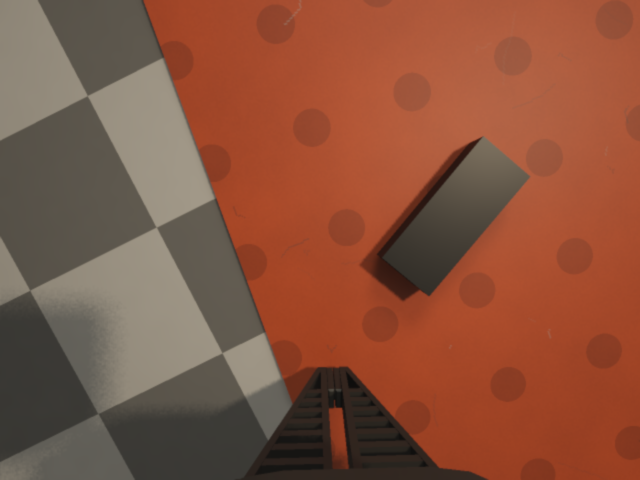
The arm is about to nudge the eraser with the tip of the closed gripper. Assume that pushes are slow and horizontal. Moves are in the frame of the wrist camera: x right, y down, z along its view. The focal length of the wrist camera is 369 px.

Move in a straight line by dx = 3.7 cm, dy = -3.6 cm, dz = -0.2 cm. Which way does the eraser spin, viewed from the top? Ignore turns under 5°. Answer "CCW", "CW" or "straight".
CCW

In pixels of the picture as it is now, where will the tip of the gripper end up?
[438, 274]

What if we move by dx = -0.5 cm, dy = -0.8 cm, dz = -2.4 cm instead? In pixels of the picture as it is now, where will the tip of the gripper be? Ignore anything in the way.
[319, 379]
